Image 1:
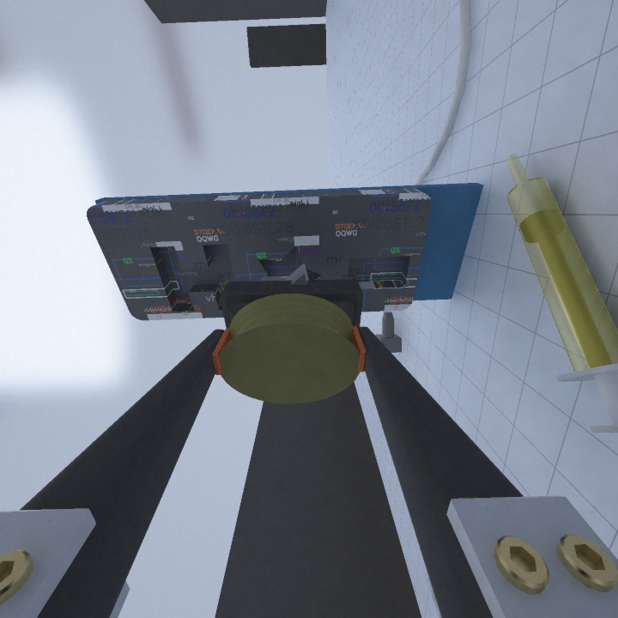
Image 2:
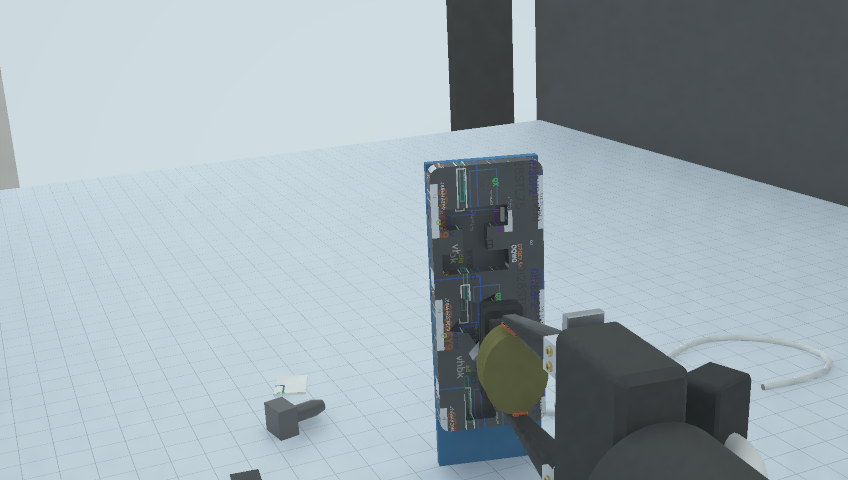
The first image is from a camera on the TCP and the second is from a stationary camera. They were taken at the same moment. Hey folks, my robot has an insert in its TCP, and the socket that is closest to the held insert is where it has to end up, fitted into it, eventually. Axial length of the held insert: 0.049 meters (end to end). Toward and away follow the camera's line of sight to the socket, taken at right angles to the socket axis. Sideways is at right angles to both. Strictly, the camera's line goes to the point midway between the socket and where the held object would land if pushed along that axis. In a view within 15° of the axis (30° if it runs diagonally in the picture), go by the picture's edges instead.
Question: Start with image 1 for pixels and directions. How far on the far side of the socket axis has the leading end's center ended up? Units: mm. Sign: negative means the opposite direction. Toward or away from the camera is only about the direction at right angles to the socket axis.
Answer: -5.2
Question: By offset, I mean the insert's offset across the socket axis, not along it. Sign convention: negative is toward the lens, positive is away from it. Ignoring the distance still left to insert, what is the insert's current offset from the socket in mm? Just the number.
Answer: -5.2
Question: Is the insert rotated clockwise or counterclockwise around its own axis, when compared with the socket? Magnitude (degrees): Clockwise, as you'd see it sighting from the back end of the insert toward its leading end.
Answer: 1.4 degrees clockwise
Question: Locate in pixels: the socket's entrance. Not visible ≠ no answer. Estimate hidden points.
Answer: [287, 276]
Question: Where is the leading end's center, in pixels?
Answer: [293, 294]
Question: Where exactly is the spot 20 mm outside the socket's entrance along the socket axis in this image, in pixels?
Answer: [286, 294]
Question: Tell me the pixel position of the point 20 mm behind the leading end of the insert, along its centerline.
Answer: [292, 318]
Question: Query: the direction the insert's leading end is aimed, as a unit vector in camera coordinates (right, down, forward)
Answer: [-0.02, -0.55, 0.84]
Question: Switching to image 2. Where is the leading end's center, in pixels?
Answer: [495, 341]
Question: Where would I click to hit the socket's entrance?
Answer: [477, 319]
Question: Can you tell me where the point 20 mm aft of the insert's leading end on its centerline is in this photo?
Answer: [503, 354]
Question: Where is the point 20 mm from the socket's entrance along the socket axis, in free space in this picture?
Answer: [484, 331]
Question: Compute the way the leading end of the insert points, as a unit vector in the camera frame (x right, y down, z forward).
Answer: [-0.16, -0.28, 0.95]
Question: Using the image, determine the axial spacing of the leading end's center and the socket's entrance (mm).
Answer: 27.8
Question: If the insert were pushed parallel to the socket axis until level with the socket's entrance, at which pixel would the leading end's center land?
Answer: [485, 324]
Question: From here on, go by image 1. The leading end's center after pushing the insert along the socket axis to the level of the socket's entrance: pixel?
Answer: [294, 268]
